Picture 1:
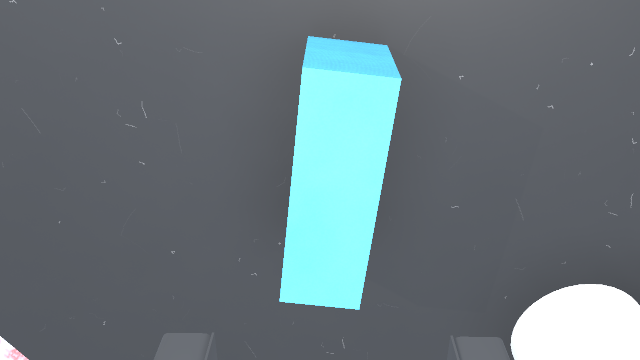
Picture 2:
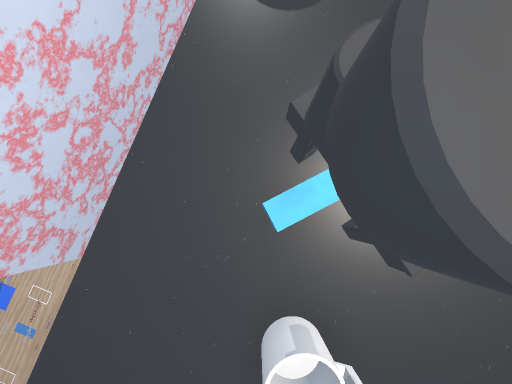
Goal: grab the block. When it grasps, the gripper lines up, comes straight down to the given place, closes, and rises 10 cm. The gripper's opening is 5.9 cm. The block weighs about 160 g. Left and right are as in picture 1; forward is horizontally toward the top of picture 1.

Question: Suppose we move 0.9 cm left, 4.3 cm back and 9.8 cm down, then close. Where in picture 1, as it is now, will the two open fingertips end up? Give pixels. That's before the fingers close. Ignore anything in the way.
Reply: (245, 266) and (375, 267)

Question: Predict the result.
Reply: It's held firmly, and lifts cleanly.

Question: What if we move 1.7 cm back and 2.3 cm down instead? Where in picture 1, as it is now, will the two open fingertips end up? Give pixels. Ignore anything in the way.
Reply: (235, 341) and (427, 343)
